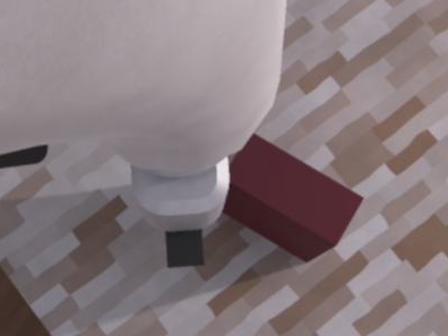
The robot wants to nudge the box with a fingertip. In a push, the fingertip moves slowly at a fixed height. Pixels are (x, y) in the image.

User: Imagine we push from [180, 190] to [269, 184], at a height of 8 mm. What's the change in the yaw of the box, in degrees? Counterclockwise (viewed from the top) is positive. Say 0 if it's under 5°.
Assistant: -22
